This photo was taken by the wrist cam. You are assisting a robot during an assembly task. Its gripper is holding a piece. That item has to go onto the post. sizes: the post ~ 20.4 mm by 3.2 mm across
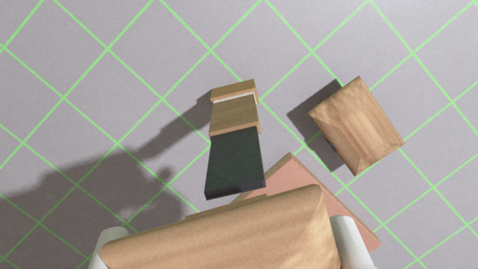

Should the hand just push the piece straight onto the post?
Not yet. Swing the piece's tail end 3 degrees to the left and 8 degrees nearer to the camera, pivoting on its leading end. Roll it 4 degrees clockwise, as seen from its tail end. Shift the piece 1.7 mm to the right and 1.1 mm further from the camera. Then push it straight on.
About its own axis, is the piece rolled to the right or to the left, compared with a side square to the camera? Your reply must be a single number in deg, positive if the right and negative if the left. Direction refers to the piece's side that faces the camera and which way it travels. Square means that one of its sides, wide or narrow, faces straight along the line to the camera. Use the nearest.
-16
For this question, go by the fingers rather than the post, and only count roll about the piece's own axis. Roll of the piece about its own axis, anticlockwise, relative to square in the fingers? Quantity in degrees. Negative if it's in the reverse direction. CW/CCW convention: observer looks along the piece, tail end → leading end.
16
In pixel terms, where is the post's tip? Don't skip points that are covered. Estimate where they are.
[235, 191]
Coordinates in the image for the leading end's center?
[229, 213]
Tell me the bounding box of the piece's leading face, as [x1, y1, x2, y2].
[184, 192, 273, 233]
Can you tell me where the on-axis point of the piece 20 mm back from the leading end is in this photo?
[231, 267]
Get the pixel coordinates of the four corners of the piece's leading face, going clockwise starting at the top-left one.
[184, 215], [266, 192], [273, 211], [193, 233]
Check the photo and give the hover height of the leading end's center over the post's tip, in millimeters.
15.2 mm
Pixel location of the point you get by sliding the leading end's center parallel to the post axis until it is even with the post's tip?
[229, 188]
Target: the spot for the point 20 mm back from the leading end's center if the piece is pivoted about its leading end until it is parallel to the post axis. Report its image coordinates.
[228, 259]
